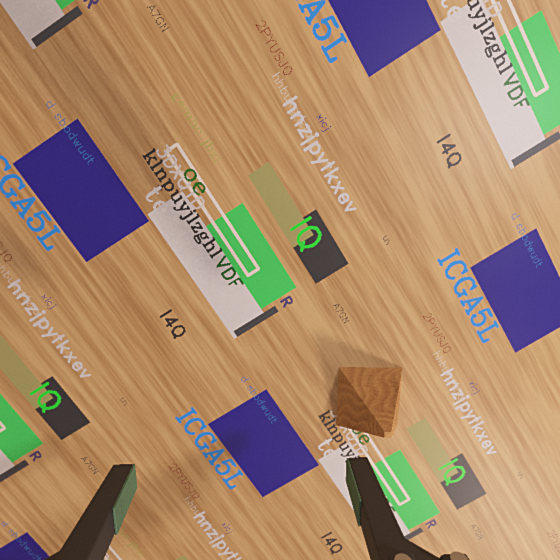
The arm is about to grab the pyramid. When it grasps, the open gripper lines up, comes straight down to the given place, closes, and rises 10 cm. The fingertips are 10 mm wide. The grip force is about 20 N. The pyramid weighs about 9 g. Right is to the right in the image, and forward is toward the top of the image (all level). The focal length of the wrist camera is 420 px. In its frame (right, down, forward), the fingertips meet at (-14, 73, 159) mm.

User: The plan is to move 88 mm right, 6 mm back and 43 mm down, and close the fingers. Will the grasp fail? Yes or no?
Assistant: No

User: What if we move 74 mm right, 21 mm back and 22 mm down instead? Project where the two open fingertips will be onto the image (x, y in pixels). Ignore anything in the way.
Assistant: (323, 481) and (499, 475)

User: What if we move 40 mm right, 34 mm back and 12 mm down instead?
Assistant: (245, 524) and (429, 518)

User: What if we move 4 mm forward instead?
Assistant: (135, 466) and (346, 460)

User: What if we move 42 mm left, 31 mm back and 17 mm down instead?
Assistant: (54, 515) and (239, 509)

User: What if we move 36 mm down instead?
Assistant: (159, 422) and (330, 418)

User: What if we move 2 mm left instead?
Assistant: (129, 475) and (339, 469)
